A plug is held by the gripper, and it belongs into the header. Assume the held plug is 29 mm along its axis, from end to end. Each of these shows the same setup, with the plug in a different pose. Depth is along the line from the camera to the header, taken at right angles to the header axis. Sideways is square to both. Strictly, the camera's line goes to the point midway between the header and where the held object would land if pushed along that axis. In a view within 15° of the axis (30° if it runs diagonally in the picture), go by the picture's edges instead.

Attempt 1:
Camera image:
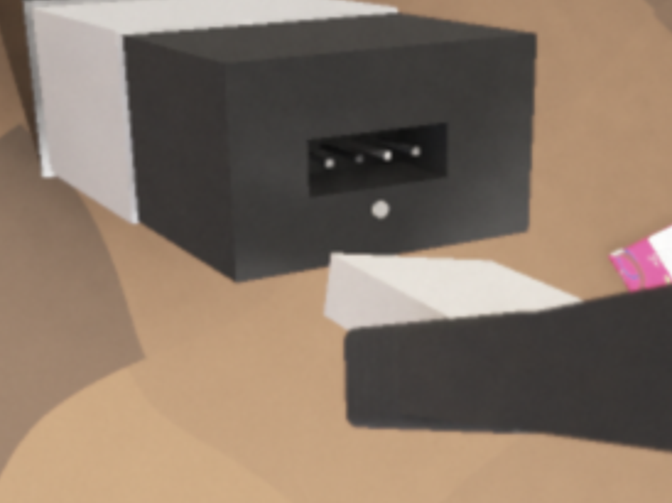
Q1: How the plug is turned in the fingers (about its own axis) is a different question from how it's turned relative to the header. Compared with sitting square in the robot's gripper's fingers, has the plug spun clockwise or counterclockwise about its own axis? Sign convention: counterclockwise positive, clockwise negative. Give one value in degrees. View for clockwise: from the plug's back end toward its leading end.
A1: 0
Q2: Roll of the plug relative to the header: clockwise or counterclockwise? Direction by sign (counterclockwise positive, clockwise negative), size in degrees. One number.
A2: -10
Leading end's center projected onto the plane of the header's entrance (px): (318, 242)

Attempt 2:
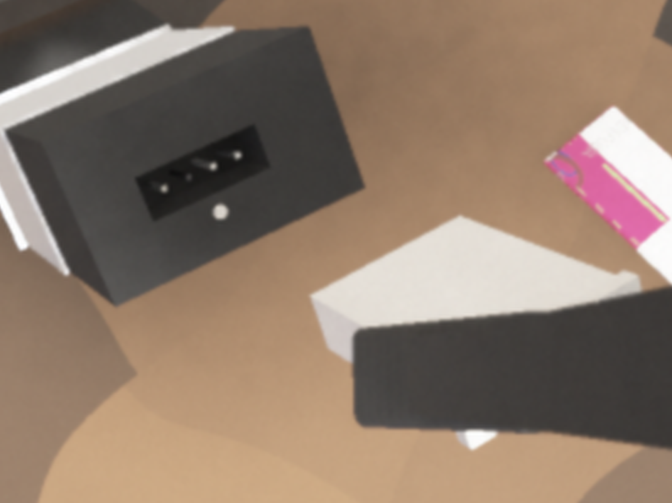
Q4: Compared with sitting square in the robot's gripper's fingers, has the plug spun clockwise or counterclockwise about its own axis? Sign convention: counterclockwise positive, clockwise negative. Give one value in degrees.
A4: +28
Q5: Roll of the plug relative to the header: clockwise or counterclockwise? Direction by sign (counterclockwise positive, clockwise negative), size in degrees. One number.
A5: +1
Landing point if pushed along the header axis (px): (225, 219)

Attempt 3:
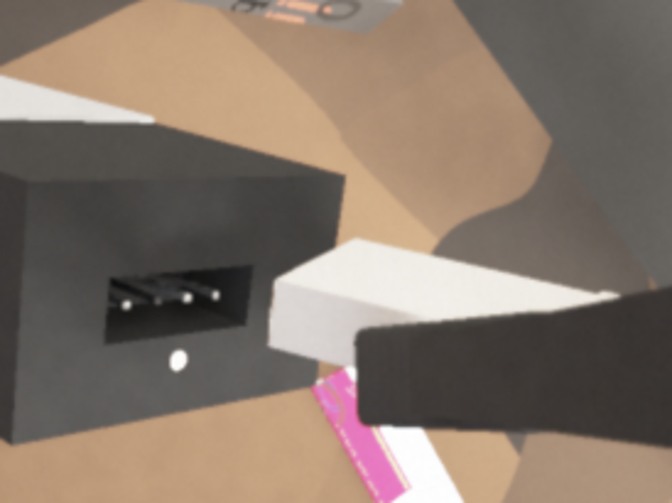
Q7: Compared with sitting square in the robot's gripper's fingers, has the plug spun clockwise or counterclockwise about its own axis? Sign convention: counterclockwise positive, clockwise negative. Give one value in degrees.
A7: +3
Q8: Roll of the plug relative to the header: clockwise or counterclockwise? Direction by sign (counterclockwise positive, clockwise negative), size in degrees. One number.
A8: +4
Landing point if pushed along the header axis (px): (218, 255)

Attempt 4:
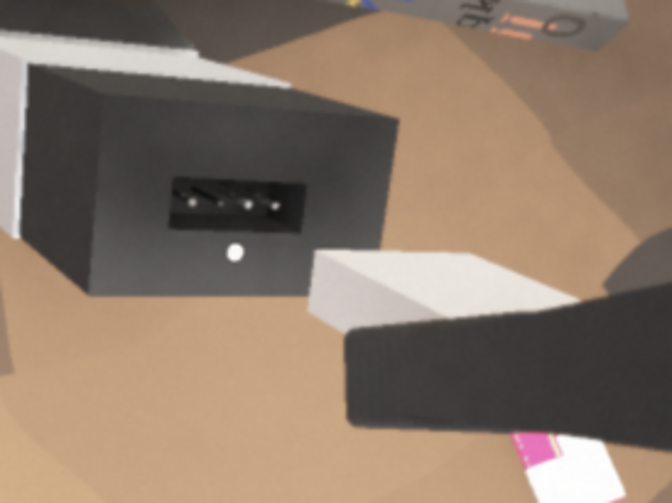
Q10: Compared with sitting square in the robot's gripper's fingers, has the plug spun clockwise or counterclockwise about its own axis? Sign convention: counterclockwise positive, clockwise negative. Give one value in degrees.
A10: 0
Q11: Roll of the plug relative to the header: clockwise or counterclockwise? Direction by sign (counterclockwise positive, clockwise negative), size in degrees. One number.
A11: 0
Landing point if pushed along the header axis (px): (239, 206)

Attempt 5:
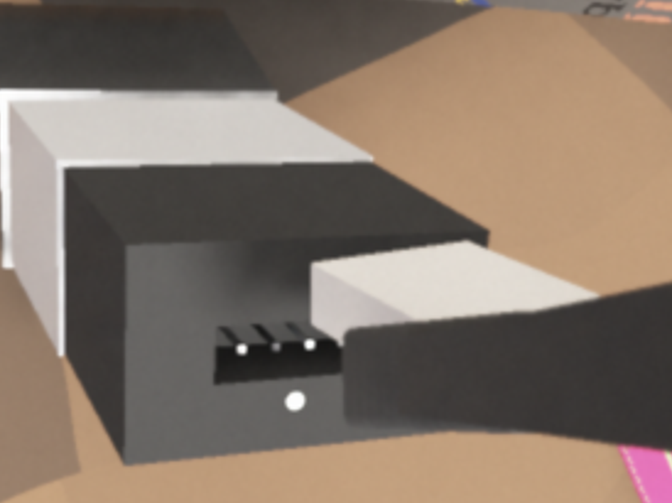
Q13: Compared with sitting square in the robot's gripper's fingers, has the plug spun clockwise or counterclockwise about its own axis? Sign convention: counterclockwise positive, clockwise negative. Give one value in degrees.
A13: +8
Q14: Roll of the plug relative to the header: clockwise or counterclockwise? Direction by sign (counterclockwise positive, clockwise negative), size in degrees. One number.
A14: +3
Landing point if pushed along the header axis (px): (362, 260)

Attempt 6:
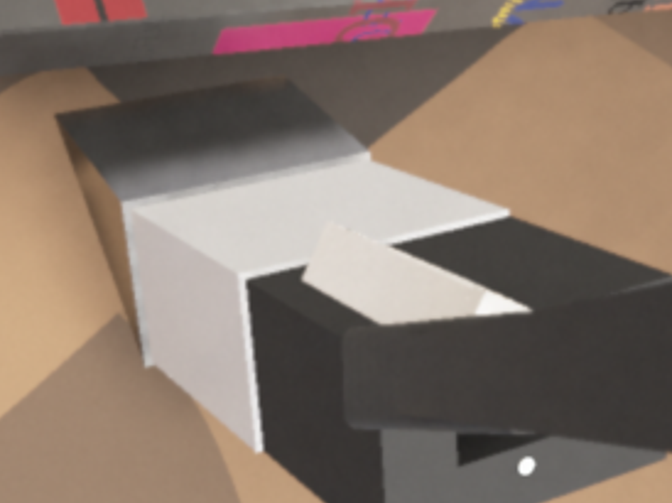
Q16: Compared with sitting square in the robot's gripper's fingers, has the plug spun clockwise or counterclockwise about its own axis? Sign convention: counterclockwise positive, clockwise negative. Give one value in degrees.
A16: -18
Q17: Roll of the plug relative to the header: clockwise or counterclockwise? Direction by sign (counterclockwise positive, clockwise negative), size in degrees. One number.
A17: -31
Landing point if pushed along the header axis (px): (381, 277)
